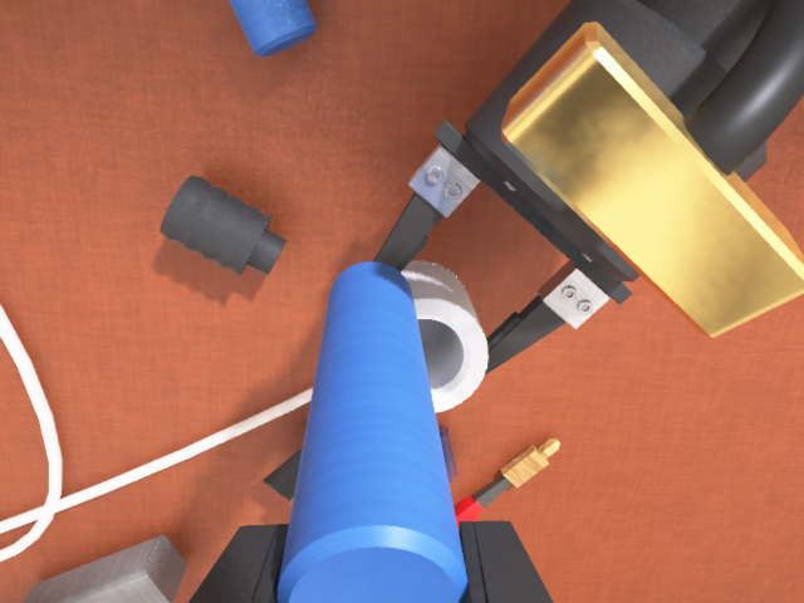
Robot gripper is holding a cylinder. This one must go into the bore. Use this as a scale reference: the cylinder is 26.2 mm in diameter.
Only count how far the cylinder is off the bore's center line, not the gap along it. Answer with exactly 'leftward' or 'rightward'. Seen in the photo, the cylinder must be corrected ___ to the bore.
rightward
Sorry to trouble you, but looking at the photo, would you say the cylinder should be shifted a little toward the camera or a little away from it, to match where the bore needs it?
away
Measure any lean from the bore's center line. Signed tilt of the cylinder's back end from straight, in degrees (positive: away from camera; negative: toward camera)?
+5°
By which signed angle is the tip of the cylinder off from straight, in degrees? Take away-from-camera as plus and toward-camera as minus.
-5°
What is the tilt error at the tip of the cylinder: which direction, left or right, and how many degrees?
Left, 3°
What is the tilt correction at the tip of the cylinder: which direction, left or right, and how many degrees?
Right, 3°
